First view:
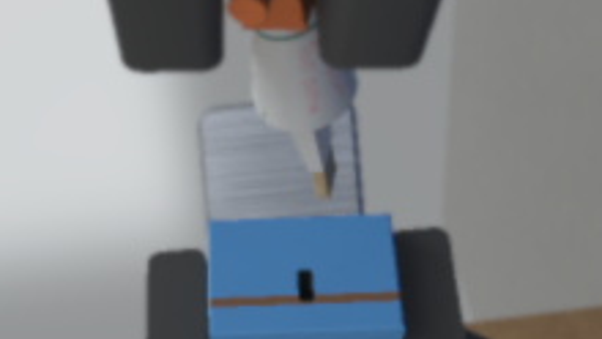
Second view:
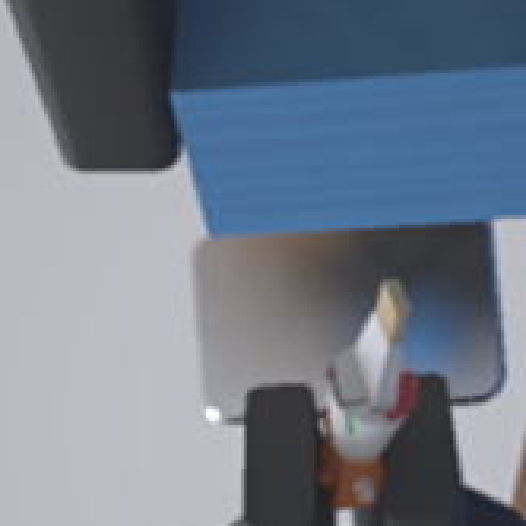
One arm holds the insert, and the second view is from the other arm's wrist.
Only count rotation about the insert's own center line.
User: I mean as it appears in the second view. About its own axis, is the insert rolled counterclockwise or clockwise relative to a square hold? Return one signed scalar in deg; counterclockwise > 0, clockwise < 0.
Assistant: 15
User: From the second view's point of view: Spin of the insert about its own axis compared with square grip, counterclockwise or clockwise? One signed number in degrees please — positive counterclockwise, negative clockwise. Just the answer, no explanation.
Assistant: 15
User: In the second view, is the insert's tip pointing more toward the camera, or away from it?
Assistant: toward
